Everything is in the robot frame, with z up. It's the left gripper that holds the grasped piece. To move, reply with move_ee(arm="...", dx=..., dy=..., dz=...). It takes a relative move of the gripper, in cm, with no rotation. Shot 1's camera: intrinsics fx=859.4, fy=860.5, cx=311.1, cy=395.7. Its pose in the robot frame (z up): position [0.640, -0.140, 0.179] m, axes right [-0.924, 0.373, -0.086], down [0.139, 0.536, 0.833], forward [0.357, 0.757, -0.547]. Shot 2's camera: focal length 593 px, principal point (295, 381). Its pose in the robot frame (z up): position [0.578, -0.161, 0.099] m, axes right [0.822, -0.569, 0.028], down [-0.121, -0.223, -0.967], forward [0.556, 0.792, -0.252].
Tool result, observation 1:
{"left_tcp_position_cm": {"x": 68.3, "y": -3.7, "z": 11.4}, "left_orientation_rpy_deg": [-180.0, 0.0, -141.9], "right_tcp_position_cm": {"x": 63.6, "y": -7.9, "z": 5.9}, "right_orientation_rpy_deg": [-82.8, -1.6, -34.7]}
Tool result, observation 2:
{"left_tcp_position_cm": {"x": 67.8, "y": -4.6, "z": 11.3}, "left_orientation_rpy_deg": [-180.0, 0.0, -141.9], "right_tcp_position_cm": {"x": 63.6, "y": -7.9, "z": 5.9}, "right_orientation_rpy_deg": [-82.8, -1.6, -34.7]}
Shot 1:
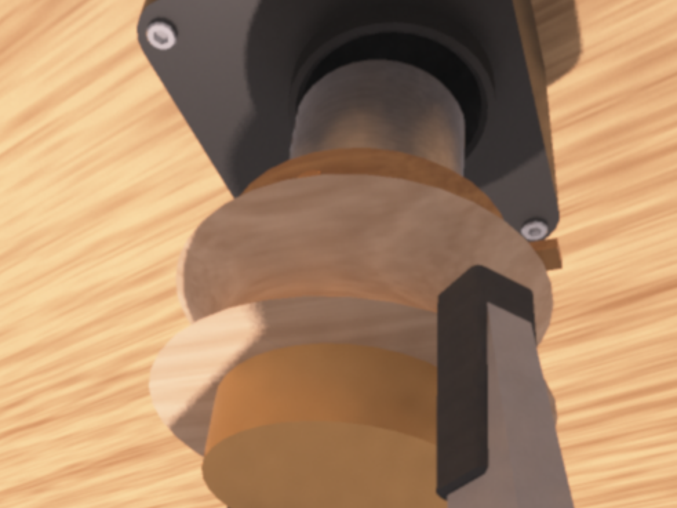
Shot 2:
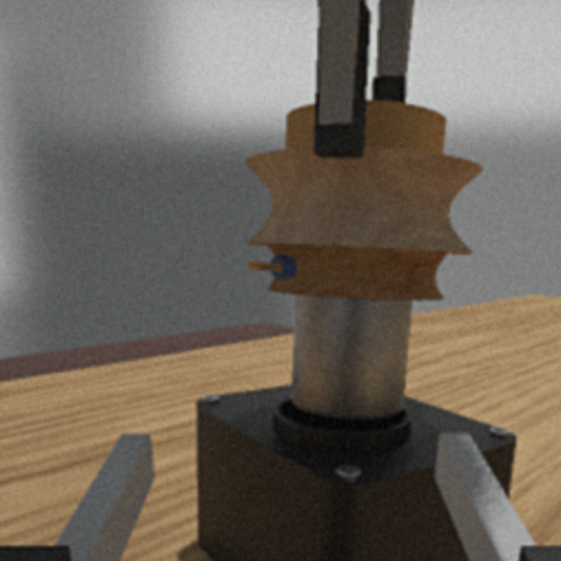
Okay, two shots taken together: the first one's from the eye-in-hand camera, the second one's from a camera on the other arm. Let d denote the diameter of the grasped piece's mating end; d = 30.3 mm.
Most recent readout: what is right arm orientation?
[-82.8, -1.6, -34.7]
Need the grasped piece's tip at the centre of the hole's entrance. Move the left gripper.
move_ee(arm="left", dx=-0.2, dy=-0.1, dz=-0.1)
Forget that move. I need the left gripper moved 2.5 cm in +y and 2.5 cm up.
move_ee(arm="left", dx=0.0, dy=2.5, dz=2.5)
